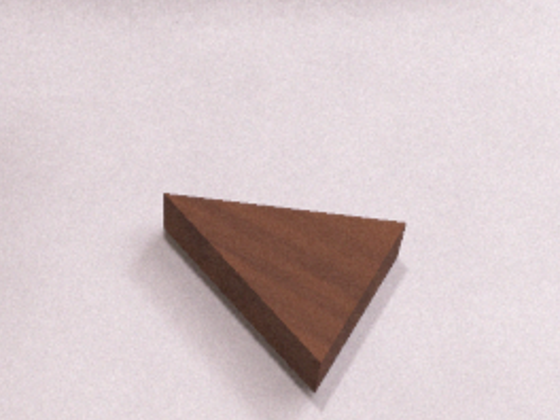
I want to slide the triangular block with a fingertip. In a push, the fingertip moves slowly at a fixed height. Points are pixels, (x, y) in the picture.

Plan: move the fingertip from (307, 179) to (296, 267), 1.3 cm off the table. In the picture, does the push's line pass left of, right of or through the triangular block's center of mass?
Through it

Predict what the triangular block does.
It slides along with almost no turn.
